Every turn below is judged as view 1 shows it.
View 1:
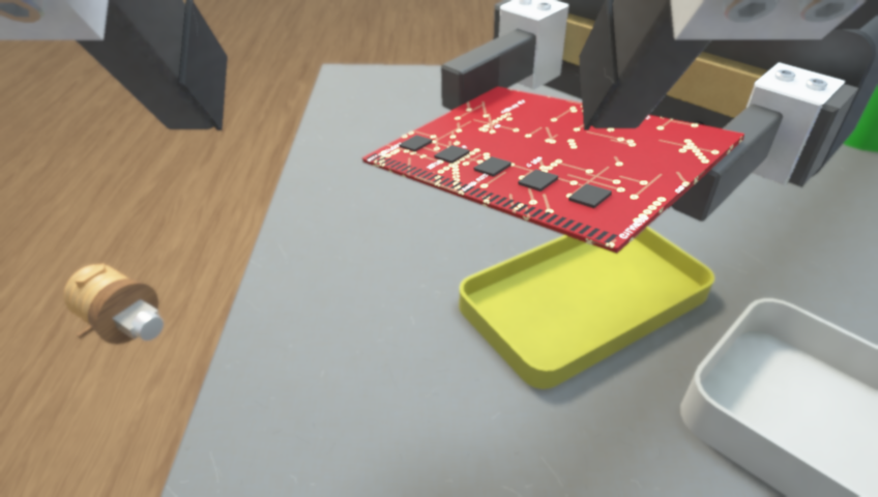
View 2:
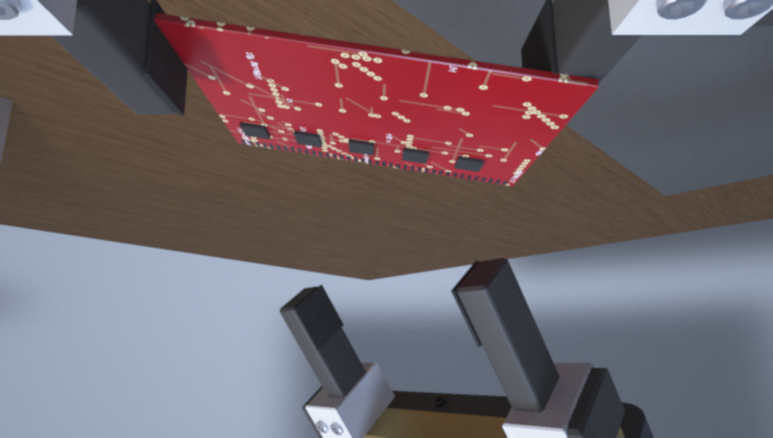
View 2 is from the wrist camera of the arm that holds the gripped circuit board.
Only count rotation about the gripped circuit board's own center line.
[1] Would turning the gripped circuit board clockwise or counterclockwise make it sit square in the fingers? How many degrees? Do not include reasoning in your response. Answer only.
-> 10° clockwise
